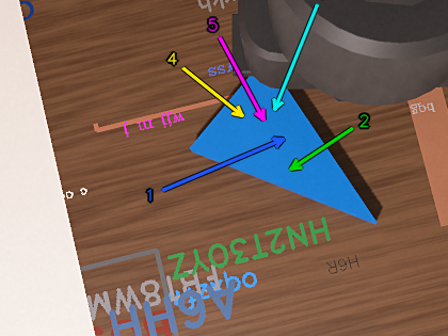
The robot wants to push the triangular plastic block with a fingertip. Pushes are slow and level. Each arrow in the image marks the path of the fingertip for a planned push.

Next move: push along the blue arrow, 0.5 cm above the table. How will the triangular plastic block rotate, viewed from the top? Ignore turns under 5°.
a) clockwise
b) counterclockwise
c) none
a
